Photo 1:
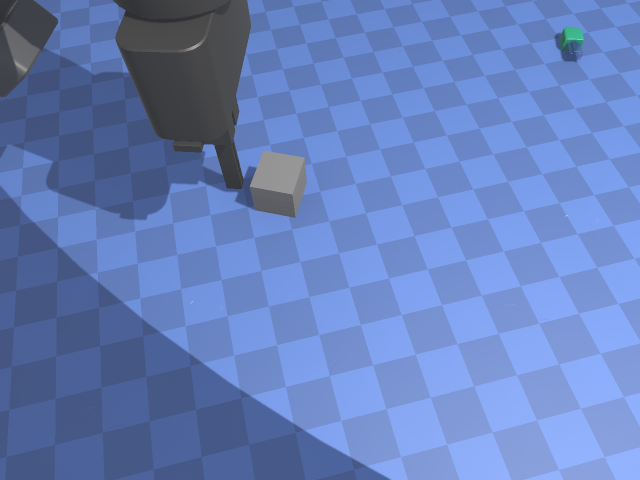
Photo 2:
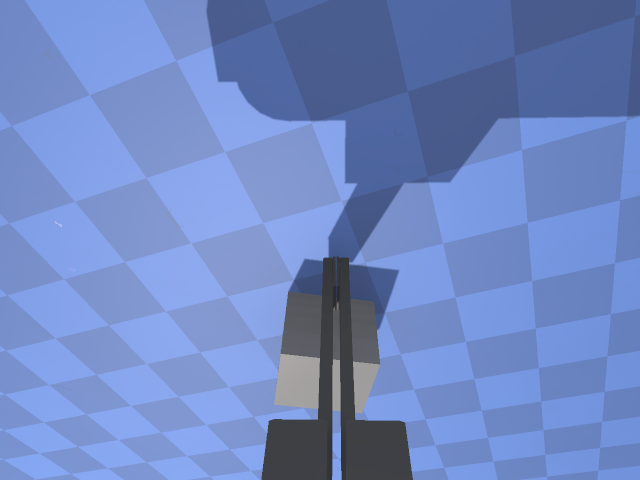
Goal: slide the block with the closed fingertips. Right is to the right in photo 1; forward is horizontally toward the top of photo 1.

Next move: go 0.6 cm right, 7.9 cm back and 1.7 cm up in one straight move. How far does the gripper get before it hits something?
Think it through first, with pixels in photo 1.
Path of the gripper's tip: (235, 184) to (231, 261)
Height above the table: 0.6 cm to 2.3 cm
Nothing is in the way.
Answer: All the way
